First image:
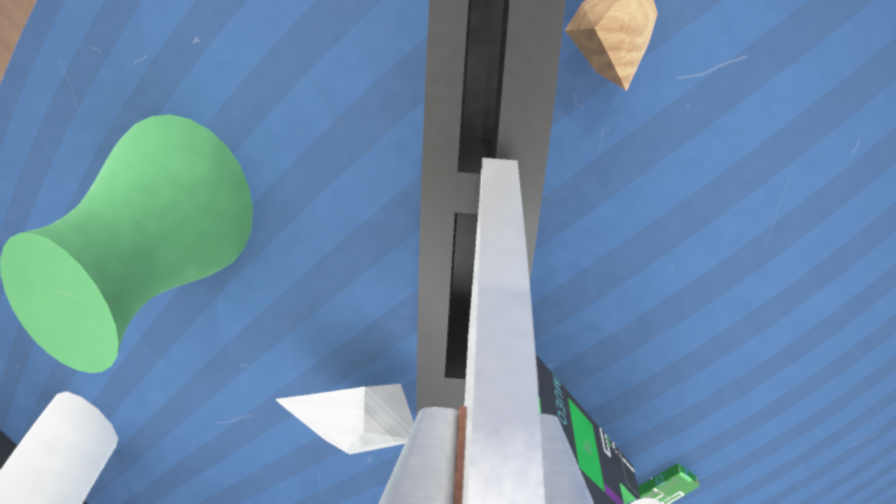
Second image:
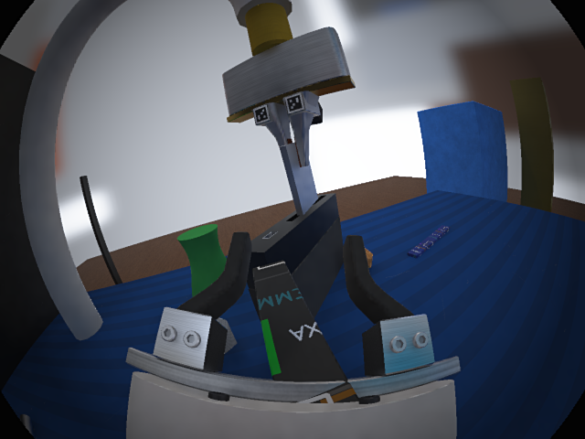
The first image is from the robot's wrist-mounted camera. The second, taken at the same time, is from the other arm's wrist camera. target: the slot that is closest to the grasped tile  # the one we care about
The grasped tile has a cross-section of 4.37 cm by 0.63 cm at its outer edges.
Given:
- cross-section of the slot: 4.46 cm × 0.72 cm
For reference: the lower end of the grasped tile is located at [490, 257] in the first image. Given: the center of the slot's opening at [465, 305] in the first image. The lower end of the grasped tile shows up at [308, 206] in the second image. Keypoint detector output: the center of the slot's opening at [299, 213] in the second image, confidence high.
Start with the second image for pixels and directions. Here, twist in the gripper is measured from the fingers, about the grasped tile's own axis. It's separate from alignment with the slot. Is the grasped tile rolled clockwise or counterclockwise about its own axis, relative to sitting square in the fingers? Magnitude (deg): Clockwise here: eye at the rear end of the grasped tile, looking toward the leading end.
counterclockwise, 1°

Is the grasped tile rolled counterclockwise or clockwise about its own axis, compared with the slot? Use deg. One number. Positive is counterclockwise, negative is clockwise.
1

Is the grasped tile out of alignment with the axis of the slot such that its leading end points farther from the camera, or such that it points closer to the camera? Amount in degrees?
farther, 6°

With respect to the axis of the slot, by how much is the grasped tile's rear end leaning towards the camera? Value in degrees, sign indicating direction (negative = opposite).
6

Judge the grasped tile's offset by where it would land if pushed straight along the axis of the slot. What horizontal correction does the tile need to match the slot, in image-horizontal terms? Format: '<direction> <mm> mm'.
left 10.1 mm

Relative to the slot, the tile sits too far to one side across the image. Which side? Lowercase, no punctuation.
right

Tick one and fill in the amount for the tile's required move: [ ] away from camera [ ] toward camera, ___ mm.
Toward camera, 10.8 mm

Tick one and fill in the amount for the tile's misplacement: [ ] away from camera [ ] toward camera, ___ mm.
Away from camera, 10.8 mm

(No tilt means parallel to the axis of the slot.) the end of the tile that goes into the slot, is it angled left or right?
right

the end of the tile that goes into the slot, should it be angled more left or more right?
left
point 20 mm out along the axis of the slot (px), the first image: [461, 365]
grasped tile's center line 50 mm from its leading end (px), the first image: [486, 480]
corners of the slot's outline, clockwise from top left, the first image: [454, 212], [490, 214], [473, 380], [444, 377]
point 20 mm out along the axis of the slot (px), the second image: [295, 193]
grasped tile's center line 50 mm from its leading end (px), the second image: [296, 157]
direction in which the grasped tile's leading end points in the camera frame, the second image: [0.25, 0.90, 0.36]
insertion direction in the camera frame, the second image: [0.20, 0.94, 0.27]
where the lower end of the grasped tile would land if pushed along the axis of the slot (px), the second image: [309, 208]
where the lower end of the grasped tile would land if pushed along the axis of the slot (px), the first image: [490, 251]
